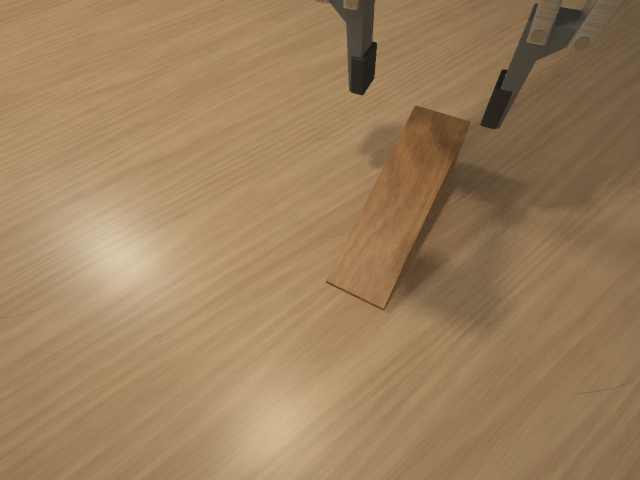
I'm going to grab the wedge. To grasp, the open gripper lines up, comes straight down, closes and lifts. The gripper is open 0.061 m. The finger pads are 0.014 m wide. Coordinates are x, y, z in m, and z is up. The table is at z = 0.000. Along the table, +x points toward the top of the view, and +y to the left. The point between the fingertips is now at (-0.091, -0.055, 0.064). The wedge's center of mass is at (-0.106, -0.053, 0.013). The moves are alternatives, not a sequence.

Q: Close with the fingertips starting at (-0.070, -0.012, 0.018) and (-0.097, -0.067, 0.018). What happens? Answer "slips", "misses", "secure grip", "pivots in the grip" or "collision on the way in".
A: collision on the way in

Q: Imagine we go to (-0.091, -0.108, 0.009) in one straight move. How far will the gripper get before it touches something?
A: About 0.040 m

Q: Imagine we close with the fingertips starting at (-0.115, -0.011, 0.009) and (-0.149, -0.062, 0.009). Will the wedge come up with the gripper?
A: Yes.

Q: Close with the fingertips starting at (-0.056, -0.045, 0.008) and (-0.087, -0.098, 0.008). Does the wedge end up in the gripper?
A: Yes

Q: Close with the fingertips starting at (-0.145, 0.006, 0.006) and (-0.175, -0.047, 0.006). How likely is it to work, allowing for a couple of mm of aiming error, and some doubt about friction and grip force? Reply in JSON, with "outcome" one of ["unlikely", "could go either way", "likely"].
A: {"outcome": "could go either way"}

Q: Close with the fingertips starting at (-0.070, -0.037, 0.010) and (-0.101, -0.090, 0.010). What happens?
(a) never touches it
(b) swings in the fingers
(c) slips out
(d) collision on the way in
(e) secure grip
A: e

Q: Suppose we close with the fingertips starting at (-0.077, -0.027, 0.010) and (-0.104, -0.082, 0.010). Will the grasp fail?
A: No

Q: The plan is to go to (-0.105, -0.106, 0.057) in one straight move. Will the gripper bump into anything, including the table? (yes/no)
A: no

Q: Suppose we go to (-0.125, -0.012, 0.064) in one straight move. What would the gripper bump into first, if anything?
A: Nothing

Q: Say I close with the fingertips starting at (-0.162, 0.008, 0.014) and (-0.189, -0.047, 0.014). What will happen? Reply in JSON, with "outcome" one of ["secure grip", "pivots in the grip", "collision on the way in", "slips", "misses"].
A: {"outcome": "misses"}
